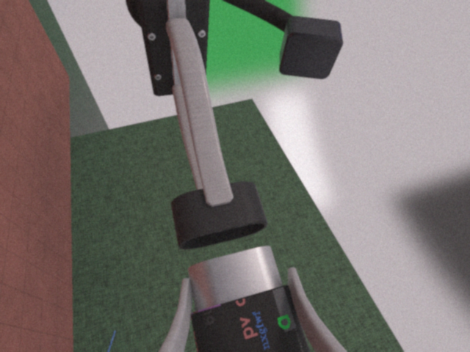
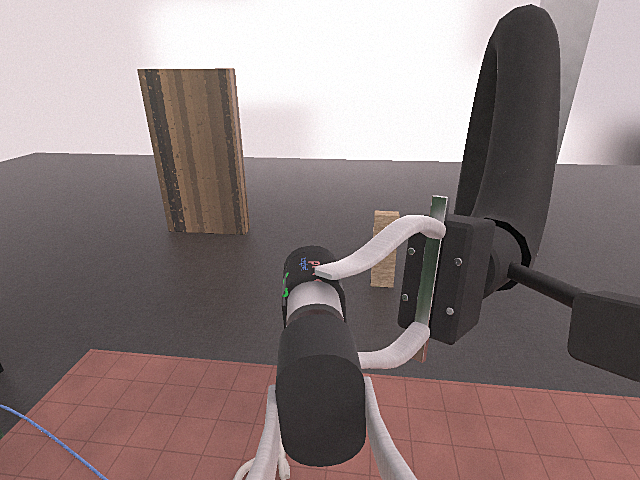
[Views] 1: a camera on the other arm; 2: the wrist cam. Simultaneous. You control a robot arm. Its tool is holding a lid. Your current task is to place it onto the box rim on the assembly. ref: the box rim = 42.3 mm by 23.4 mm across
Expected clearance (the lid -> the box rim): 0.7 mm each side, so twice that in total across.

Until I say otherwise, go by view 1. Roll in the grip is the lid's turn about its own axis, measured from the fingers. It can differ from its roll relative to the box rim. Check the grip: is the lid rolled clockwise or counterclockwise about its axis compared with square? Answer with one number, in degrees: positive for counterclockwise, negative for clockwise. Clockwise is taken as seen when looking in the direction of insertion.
0
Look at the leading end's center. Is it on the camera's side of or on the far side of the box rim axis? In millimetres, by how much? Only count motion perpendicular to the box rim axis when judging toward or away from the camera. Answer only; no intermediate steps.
0.0 mm
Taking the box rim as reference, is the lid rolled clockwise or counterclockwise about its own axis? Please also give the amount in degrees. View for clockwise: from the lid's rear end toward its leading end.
0°
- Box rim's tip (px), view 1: [229, 258]
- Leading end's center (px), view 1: [224, 236]
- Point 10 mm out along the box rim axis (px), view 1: [225, 238]
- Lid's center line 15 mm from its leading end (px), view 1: [217, 209]
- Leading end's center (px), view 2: [318, 367]
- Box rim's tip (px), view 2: [317, 348]
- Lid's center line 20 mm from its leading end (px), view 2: [321, 408]
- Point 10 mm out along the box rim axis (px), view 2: [318, 365]
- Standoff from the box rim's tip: 11.3 mm
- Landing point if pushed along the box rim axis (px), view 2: [317, 348]
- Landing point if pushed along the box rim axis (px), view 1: [229, 258]
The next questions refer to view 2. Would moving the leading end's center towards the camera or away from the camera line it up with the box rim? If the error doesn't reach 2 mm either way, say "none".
none
